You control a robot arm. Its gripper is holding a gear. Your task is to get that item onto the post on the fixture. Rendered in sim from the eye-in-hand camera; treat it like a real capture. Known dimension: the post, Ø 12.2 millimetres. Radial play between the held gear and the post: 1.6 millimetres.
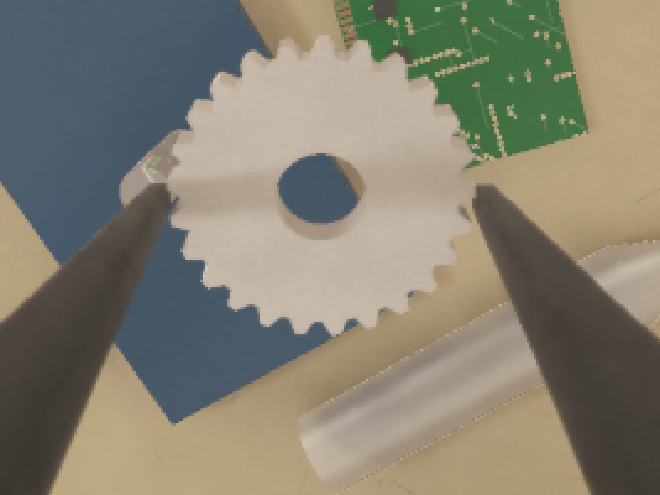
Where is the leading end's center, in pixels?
[321, 183]
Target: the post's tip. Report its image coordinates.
[145, 193]
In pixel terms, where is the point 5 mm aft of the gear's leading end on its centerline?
[321, 192]
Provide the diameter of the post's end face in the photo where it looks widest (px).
54
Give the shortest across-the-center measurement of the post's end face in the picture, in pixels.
50
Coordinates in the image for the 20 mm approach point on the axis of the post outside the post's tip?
[125, 217]
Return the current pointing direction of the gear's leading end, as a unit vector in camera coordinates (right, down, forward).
[0.02, -0.36, 0.93]
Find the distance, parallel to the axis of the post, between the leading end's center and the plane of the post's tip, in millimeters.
45.7 mm
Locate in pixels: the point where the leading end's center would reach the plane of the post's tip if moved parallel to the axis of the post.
[327, 134]
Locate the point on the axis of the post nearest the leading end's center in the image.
[92, 255]
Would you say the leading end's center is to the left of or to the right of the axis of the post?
Right
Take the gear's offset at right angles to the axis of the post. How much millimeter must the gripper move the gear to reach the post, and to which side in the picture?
41.6 mm to the left
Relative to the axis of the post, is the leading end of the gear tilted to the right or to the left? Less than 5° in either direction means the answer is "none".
none
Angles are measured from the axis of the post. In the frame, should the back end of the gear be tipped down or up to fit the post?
up
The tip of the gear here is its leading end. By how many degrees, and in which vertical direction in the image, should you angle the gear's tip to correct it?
5° down
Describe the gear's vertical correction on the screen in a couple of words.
Move it down
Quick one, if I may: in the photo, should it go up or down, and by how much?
Down, 14.1 mm
